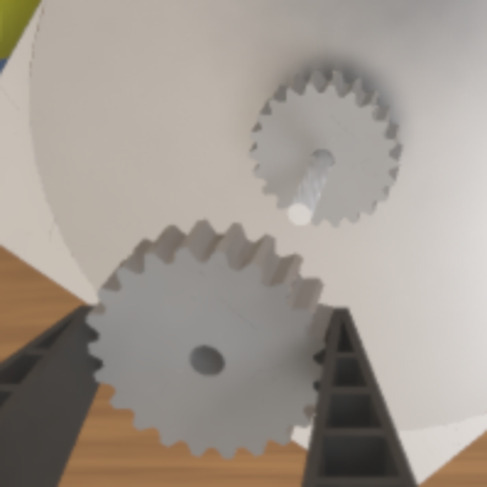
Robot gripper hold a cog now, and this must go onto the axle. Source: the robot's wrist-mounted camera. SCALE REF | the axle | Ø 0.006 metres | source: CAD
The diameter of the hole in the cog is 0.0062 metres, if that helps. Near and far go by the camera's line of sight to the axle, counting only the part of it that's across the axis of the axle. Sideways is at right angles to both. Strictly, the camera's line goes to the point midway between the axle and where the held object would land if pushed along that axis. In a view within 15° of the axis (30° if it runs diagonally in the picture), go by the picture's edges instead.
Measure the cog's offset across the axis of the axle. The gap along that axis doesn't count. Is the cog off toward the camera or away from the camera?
toward the camera

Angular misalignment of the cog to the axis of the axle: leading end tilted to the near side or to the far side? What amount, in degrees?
4 degrees to the far side
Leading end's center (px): (224, 327)
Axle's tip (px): (299, 214)
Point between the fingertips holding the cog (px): (218, 337)
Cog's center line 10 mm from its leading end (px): (209, 355)
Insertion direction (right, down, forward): [0.09, -0.58, 0.81]
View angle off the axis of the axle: 29 degrees
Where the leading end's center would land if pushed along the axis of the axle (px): (294, 179)
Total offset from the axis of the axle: 9.5 mm
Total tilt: 4 degrees
